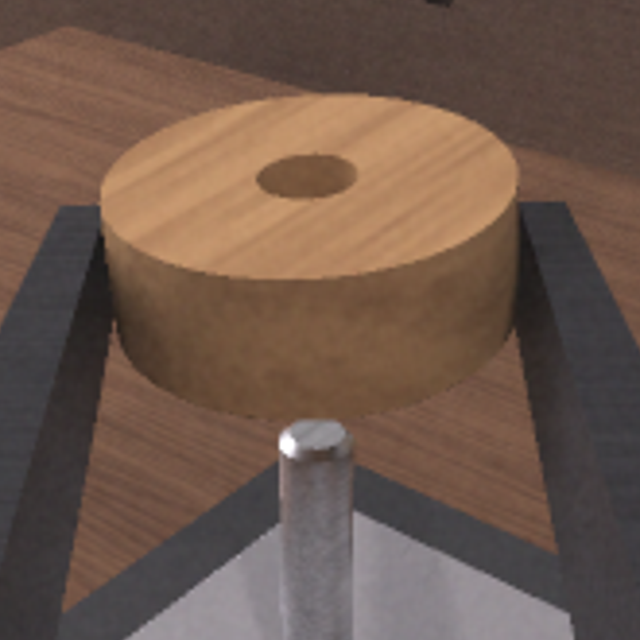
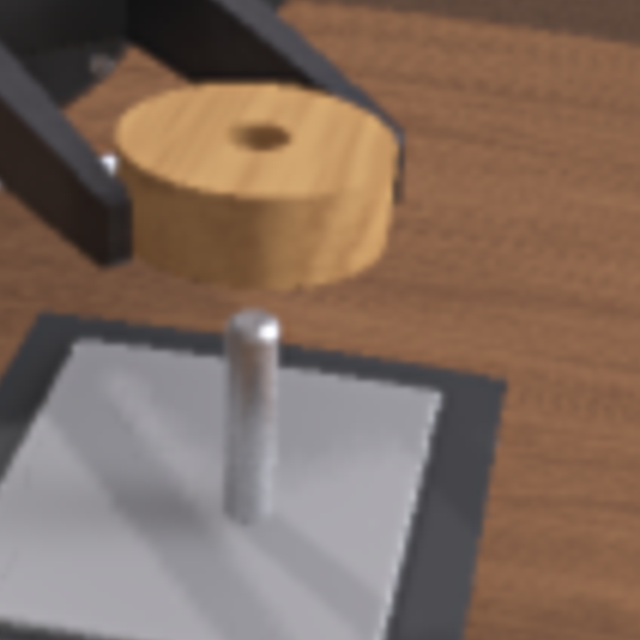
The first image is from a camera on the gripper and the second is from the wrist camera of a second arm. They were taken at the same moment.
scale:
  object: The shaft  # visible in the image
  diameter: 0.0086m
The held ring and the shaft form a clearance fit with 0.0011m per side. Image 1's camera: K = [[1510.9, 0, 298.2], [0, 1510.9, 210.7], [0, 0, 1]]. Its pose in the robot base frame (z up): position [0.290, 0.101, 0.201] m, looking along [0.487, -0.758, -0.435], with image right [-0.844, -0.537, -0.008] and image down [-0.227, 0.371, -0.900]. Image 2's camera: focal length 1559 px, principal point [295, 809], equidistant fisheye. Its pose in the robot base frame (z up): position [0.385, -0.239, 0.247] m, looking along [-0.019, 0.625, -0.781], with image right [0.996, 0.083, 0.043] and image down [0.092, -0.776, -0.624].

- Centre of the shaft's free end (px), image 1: [316, 432]
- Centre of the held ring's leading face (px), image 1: [316, 307]
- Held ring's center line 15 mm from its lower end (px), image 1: [308, 183]
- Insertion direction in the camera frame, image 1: [0.01, 0.90, 0.44]
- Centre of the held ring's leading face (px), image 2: [250, 224]
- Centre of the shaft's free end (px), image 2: [253, 320]
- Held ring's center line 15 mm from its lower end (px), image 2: [257, 141]
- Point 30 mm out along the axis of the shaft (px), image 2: [258, 161]
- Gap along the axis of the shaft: 17.5 mm
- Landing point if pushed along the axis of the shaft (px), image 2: [248, 314]
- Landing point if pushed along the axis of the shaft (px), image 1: [317, 442]
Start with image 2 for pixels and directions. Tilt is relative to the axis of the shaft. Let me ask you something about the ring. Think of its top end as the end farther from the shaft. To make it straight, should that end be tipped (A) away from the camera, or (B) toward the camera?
B
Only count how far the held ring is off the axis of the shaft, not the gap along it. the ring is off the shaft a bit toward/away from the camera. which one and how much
away, 1.6 mm
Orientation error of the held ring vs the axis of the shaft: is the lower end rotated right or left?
Left
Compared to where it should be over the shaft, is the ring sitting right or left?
left
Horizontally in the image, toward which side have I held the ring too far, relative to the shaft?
The left.
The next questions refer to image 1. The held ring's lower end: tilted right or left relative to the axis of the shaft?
Right
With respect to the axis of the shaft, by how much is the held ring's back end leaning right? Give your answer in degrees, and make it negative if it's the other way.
-3
